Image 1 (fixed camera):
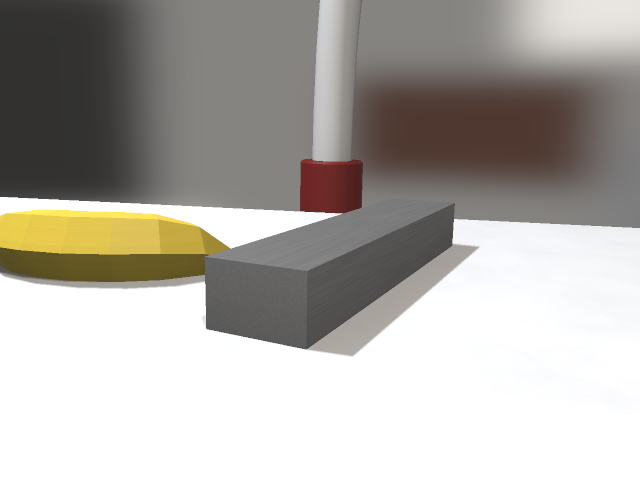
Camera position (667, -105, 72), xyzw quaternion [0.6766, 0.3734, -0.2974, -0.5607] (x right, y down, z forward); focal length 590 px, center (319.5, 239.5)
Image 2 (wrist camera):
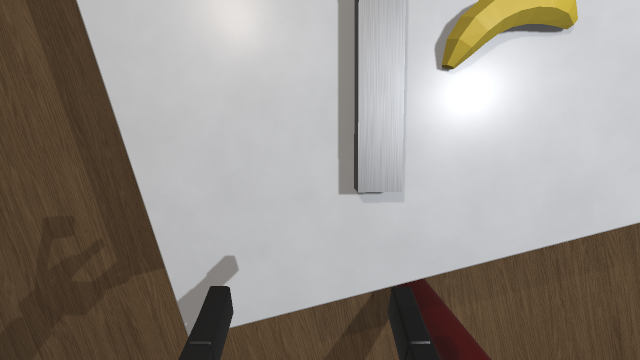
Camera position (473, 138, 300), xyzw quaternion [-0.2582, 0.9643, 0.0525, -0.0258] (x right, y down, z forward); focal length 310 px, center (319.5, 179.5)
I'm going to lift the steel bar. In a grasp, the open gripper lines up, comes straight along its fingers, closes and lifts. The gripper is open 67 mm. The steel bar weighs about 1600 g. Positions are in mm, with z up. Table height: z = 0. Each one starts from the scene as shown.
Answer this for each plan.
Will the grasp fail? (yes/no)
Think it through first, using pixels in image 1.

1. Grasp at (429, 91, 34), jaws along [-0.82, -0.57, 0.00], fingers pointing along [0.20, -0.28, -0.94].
Open fingertips: (325, 193) and (449, 201)
Their height above the table: 34 mm
Way in: clear.
Between the pads: nothing. They close 6 mm short of it.
Answer: yes

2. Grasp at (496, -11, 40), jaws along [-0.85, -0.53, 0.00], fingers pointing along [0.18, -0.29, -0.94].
Open fingertips: (192, 211) and (368, 228)
Their height above the table: 40 mm
Way in: clear.
Between the pads: nothing. They close 12 mm short of it.
Answer: yes
